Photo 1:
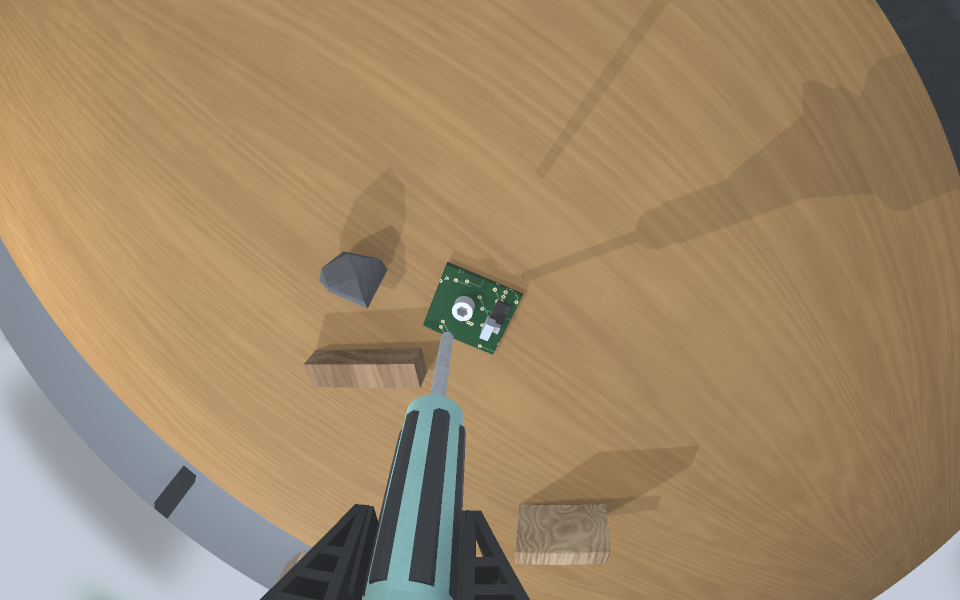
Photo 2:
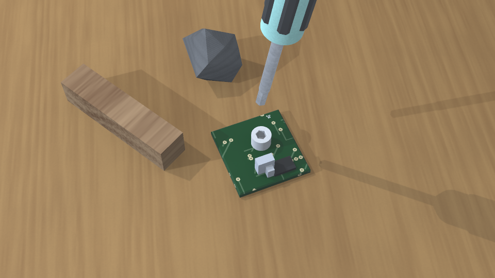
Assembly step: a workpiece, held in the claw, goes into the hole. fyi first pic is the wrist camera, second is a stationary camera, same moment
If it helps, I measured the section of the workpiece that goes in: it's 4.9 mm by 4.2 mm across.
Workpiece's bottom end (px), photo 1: [447, 336]
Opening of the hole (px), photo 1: [462, 311]
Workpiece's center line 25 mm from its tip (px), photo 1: [442, 369]
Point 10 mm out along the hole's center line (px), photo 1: [458, 322]
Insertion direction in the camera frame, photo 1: [0.13, -0.43, 0.90]
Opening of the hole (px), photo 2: [261, 134]
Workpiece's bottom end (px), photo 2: [260, 101]
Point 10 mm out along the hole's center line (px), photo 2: [261, 122]
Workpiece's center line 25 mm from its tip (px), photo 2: [270, 68]
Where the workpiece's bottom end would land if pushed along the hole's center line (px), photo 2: [259, 131]
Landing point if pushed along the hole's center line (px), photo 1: [457, 310]
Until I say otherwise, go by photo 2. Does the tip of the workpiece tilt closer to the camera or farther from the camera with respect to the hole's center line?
Farther
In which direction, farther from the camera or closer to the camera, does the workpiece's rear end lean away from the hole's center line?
Closer
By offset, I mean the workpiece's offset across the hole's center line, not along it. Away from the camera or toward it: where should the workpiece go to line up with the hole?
Toward it
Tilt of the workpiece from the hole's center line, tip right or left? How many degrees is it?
8° left
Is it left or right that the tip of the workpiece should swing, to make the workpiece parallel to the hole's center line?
Right
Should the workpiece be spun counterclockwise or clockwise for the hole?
Clockwise
